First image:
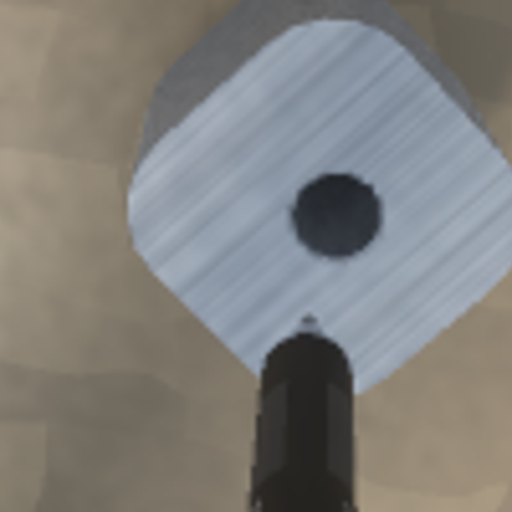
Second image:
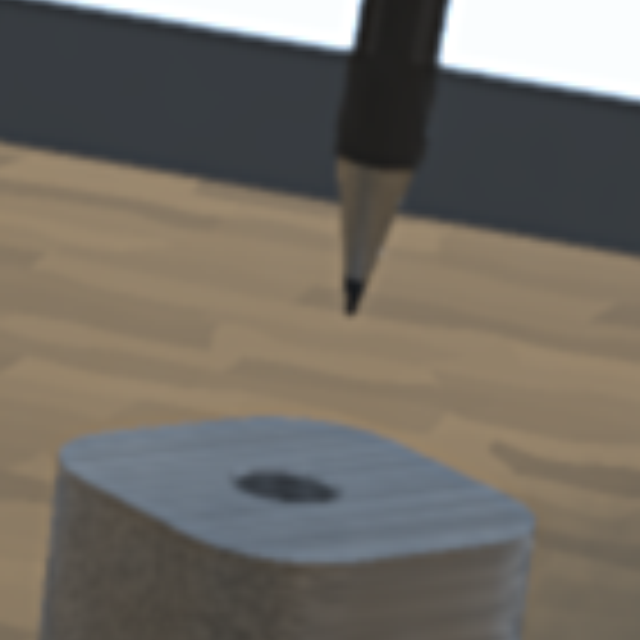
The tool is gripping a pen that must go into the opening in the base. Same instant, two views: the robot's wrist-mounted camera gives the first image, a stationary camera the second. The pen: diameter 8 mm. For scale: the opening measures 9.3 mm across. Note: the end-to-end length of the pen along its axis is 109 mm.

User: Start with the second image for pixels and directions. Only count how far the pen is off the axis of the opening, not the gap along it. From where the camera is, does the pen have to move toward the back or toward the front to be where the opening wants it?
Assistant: front
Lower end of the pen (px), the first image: [308, 317]
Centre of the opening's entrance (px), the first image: [337, 217]
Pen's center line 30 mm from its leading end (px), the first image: [304, 451]
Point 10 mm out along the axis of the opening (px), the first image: [343, 249]
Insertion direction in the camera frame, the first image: [-0.01, -0.24, 0.97]
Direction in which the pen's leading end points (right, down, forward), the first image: [0.04, -0.23, 0.97]
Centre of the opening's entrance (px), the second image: [286, 484]
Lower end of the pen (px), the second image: [349, 315]
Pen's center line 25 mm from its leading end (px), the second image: [398, 41]
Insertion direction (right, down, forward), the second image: [-0.10, 0.98, 0.17]
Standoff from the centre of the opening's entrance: 14.4 mm
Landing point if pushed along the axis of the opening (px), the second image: [330, 472]
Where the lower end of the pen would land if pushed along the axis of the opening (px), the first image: [302, 267]
